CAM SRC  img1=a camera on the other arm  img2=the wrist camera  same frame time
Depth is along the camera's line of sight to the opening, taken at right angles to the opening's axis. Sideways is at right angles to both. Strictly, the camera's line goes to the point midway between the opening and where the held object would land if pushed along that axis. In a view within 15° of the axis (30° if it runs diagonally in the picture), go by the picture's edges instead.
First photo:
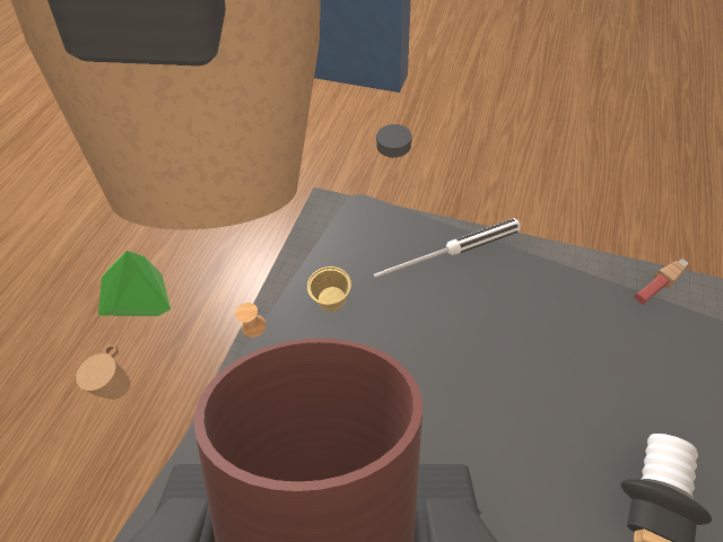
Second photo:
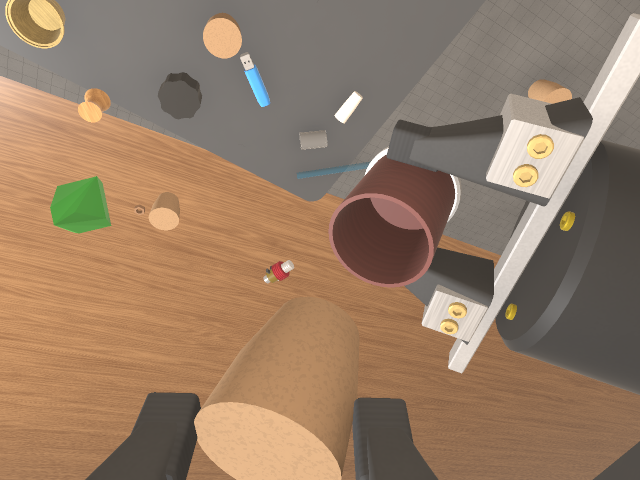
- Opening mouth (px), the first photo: [310, 398]
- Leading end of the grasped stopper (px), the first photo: [207, 189]
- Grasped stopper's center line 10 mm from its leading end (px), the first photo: [194, 103]
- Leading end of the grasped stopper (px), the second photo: [317, 330]
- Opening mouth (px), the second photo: [378, 243]
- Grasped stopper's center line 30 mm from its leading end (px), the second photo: [270, 441]
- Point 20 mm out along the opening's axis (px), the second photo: [353, 285]
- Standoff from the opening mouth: 27.8 mm
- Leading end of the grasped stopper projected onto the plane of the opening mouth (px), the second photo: [356, 268]
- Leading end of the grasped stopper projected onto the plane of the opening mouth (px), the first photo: [233, 378]
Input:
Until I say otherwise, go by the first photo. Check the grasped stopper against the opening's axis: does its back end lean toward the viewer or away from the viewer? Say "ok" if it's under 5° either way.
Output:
Toward
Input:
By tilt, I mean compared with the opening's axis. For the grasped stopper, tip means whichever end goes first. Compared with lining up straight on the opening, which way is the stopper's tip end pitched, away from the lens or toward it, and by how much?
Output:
Away from the lens, 8°
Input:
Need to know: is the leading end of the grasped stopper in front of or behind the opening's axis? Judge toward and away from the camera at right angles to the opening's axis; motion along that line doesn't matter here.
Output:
Behind
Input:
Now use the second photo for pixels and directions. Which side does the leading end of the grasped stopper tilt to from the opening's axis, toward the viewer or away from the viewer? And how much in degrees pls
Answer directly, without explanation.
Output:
Away, 3°
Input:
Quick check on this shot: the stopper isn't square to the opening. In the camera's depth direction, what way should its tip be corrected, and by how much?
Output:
Toward the camera, 3°
